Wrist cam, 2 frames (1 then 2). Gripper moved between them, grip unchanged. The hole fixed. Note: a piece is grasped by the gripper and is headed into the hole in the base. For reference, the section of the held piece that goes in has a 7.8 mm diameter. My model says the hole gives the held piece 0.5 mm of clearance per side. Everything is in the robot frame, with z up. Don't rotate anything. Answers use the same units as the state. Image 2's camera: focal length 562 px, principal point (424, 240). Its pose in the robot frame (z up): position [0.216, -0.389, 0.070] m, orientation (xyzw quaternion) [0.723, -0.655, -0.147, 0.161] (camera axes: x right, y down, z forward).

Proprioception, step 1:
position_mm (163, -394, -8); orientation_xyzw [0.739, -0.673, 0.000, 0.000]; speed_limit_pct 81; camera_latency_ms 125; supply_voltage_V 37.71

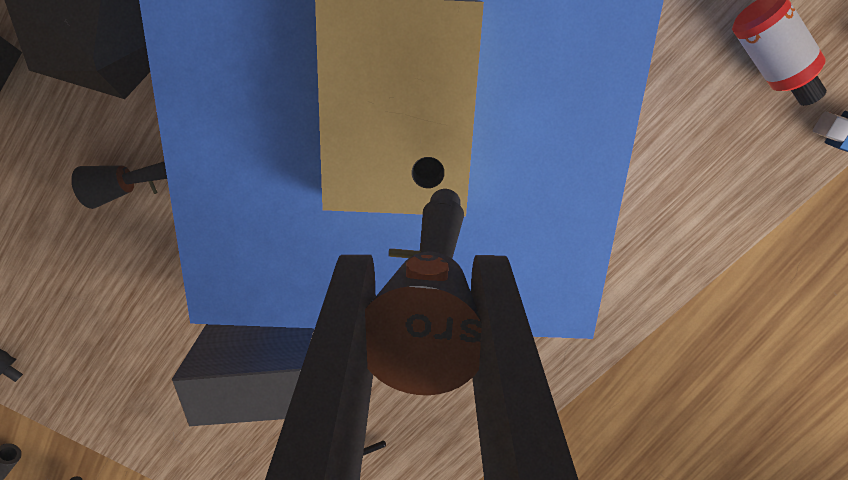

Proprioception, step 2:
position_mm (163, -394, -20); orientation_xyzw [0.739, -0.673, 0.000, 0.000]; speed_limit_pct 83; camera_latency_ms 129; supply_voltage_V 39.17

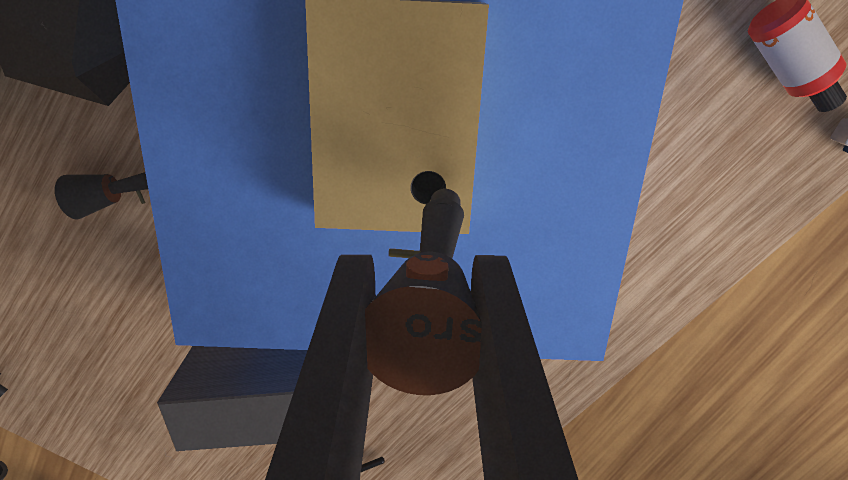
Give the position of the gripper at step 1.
(163, -394, -8)
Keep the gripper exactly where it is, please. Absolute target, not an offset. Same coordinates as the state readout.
(163, -394, -20)
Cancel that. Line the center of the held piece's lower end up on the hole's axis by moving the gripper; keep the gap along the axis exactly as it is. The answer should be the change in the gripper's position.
(0, 4, 0)
